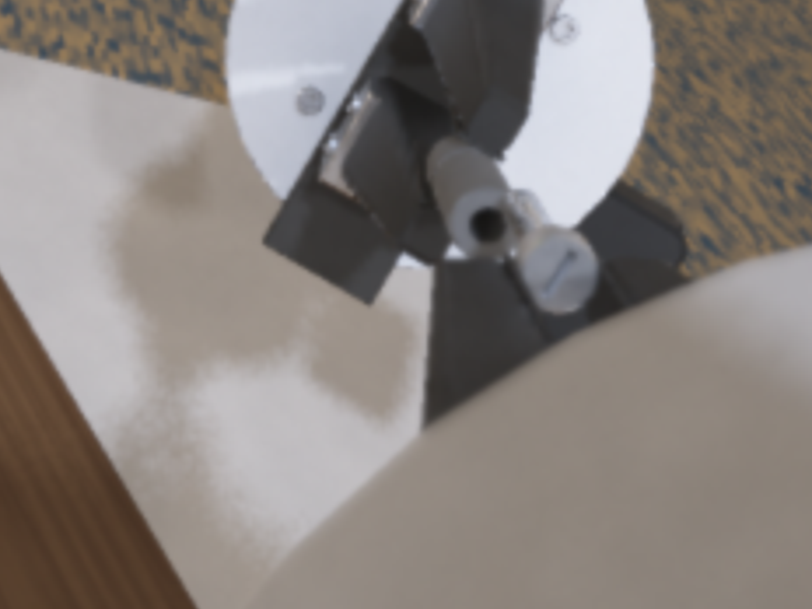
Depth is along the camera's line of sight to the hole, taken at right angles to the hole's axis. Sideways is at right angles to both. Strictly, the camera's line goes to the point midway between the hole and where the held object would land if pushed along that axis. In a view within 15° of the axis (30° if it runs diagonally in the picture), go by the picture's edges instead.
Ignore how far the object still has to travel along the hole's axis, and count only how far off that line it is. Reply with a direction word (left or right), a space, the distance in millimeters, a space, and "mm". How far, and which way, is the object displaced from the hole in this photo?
right 4.4 mm
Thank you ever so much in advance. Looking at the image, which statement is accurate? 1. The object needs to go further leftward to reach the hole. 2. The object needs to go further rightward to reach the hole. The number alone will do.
1
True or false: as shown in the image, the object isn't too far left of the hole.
True
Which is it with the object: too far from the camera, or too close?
Too close to the camera, 1.4 mm.
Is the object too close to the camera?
Yes.
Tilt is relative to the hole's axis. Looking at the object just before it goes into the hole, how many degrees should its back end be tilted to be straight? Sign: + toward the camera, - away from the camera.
-3°
